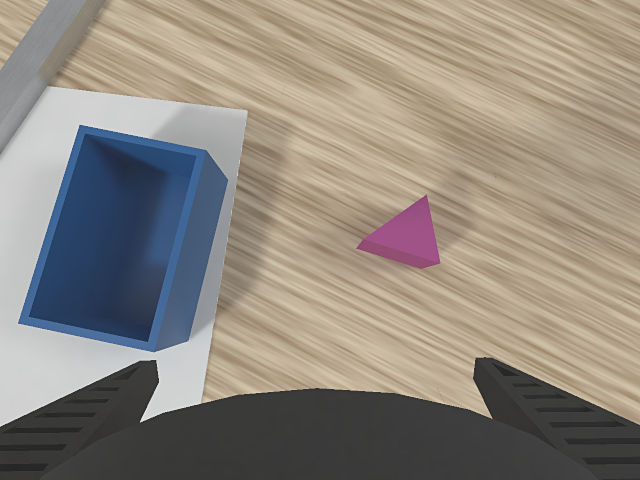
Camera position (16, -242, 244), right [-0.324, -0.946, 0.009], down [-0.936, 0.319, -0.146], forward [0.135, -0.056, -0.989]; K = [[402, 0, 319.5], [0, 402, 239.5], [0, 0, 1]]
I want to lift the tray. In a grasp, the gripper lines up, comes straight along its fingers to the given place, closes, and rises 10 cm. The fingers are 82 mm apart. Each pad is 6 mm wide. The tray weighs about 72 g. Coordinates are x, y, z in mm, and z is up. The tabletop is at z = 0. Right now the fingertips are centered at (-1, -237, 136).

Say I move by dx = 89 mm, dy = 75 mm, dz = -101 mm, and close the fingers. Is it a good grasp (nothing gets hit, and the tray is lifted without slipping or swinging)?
Yes.
